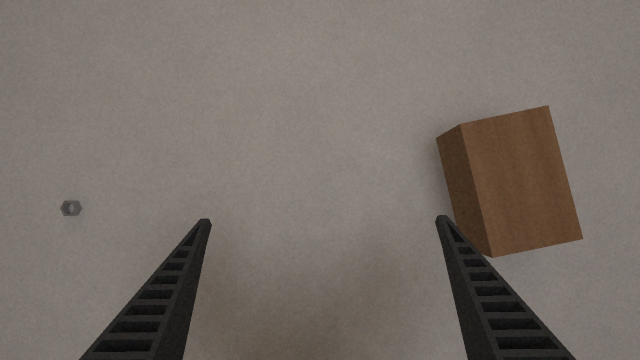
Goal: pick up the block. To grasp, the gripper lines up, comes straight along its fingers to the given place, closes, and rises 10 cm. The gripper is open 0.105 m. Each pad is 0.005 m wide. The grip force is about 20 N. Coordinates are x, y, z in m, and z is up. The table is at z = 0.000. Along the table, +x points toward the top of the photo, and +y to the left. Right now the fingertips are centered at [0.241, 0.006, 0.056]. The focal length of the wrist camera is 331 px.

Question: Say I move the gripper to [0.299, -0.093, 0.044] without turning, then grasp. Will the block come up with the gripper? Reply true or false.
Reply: false

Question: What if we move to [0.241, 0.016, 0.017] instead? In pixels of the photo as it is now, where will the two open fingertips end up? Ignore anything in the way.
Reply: [218, 217] and [397, 215]

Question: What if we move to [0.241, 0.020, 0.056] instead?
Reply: [181, 221] and [405, 218]
